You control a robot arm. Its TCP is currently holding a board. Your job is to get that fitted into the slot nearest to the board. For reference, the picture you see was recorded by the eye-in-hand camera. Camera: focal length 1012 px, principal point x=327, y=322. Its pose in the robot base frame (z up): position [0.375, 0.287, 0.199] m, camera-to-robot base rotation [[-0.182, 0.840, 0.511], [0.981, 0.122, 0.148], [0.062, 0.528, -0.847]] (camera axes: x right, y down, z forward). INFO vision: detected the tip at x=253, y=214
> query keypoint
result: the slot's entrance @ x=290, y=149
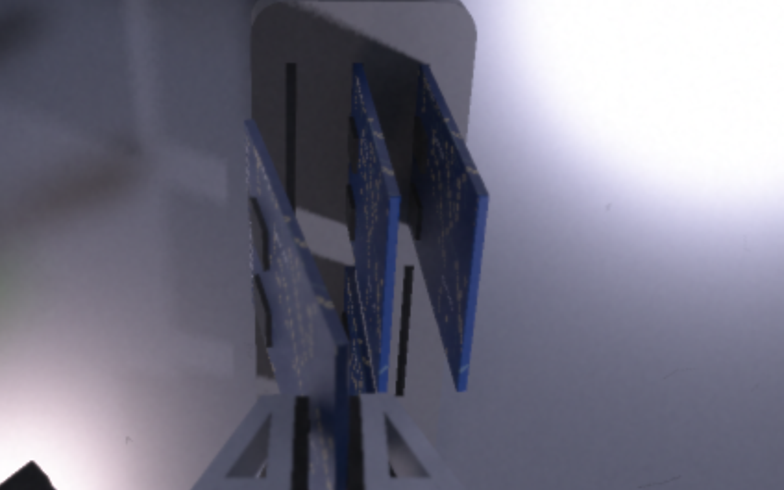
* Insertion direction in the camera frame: [-0.06, -0.53, 0.85]
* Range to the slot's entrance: 20.4 cm
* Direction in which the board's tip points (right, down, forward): [-0.22, -0.53, 0.82]
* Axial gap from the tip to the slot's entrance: 33.6 mm
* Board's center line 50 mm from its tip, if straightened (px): x=252, y=387
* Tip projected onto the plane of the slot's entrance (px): x=253, y=140

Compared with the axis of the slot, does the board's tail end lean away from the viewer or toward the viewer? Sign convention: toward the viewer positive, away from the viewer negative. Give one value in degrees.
-1

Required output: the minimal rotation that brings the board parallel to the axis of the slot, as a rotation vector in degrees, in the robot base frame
[9, 0, 0]

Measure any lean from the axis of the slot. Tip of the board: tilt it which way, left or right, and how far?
9° to the right

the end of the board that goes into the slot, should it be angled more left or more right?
right

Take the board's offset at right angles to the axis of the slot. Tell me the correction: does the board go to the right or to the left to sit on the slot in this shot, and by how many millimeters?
To the right, 7.4 millimeters

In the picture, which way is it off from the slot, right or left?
left

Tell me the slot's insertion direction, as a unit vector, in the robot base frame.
[0.00, 0.00, -1.00]

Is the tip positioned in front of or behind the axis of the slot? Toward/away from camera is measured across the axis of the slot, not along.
In front

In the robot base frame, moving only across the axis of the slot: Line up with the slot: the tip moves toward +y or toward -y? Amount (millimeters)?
+y, 7.6 mm
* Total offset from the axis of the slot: 7.7 mm
